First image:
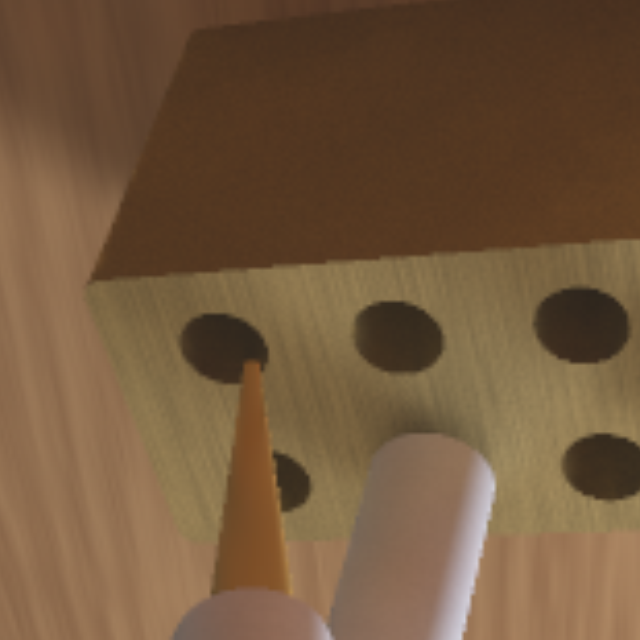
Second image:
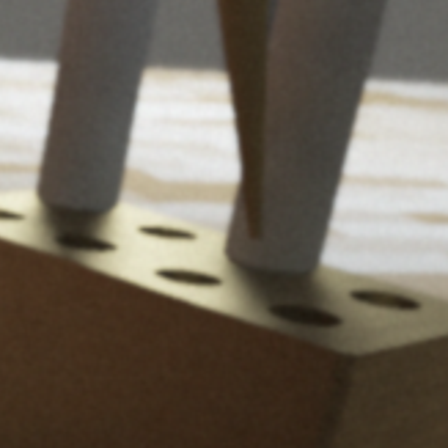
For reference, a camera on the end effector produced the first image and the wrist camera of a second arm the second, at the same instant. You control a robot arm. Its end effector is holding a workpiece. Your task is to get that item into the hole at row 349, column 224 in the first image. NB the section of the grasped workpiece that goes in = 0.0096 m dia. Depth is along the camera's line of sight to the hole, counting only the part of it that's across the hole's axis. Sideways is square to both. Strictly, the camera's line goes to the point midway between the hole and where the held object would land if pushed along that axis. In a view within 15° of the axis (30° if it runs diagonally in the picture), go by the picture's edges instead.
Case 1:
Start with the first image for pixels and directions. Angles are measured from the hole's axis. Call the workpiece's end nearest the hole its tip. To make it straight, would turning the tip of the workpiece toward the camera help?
Yes

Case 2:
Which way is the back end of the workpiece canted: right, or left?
It's canted right.

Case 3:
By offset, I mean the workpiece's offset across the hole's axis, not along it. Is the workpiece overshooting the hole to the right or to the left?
right

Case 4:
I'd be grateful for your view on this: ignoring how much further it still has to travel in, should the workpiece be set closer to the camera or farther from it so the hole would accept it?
farther

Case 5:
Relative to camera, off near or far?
Near
